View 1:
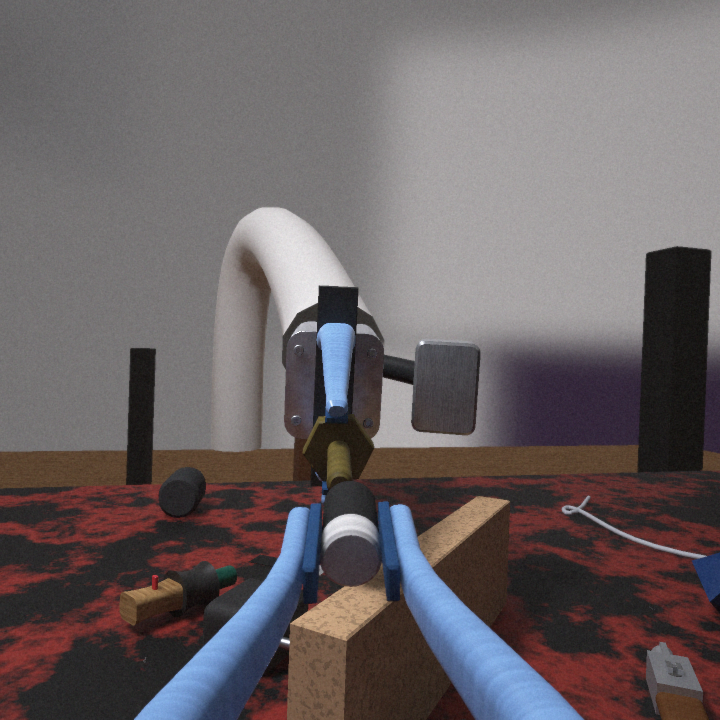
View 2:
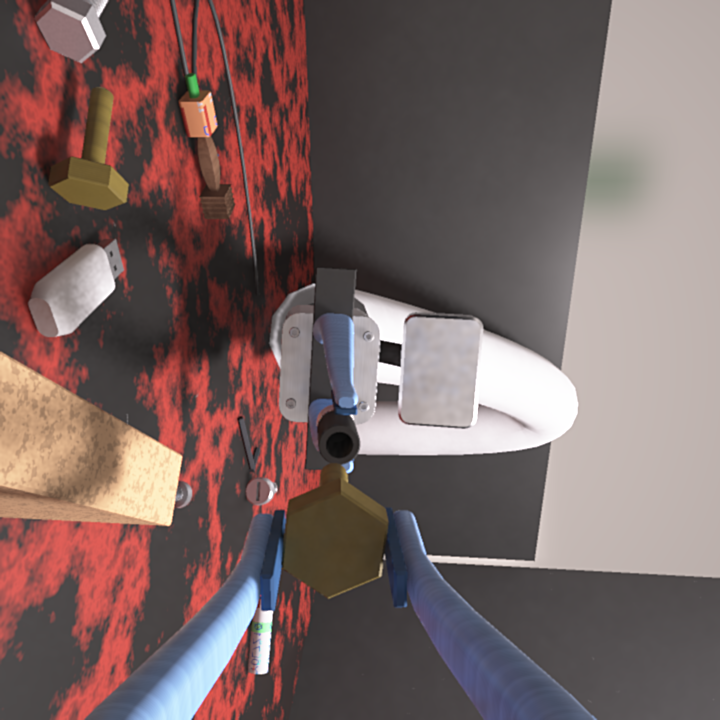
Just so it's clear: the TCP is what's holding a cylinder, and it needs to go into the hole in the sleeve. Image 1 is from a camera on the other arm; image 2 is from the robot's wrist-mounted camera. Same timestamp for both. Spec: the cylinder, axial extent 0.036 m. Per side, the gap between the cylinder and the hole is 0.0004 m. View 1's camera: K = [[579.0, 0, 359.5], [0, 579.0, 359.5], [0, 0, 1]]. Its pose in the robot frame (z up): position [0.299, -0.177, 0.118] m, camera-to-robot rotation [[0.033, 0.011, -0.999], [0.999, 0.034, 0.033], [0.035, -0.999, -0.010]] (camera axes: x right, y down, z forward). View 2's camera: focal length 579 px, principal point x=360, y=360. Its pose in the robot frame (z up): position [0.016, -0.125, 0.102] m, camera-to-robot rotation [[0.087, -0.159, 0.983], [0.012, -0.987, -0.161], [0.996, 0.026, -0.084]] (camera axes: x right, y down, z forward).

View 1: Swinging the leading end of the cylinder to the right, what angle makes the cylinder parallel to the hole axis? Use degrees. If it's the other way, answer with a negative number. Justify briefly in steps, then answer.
Leading end at x=339, y=485
30 mm back along its center line: x=338, y=450
If it were straight, that would be at x=340, y=445
The difference has a component of 2.1 px to the left
At about 3.27 px/mm, that's 2.1 / 3.27 = 0.6 mm
Its rear end leans asin(0.6 / 30) = 1° that way, so its leading end points to the right
So: -1

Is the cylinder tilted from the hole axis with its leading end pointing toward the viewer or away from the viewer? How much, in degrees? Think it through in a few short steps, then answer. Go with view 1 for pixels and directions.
Leading end at x=339, y=485
30 mm back along its center line: x=338, y=450
If it were straight, that would be at x=340, y=445
The difference has a component of 4.1 px away from the viewer
At about 3.11 px/mm, that's 4.1 / 3.11 = 1.3 mm
Its rear end leans asin(1.3 / 30) = 2° that way, so its leading end points toward the viewer
So: 2 deg toward

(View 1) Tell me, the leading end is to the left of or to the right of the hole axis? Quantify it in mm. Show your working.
Leading end at x=339, y=485, hole at x=349, y=504
Gap along the axis ≈ 16.3 mm
Pushed straight in, it lands at x=339, y=514
Its miss has a component of 10.6 px to the left
Scale that way ≈ 4.4 px/mm
Offset = 10.6 / 4.4 = 2.4 mm
So: 2.4 mm left

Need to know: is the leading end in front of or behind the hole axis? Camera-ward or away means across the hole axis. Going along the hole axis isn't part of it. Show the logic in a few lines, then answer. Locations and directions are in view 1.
View 1: leading end at x=339, y=485, hole at x=349, y=504
View 2: leading end at x=333, y=474, hole at x=339, y=445
Let g be the gap along the axis, d the offset away from view 1's camera, and s the offset to the right in view 1
s ≈ -2.4 mm
In view 1 it looks 4.8 mm out along the axis: 0.42 g - 0.91 d - 0.02 s = 4.8
In view 2 it looks -2.8 mm across the axis (right is positive): -0.98 d + 0.22 s = -2.8
Solving: g = 16.3 mm, d = 2.3 mm
So: Behind
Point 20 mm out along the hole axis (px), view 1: x=349, y=471
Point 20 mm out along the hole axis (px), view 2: x=344, y=470
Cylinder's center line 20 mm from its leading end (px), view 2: x=334, y=509
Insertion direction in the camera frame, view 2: [-0.09, -0.16, 0.98]
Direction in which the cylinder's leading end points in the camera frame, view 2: [-0.05, -0.18, 0.98]
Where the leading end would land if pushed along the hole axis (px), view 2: x=330, y=453
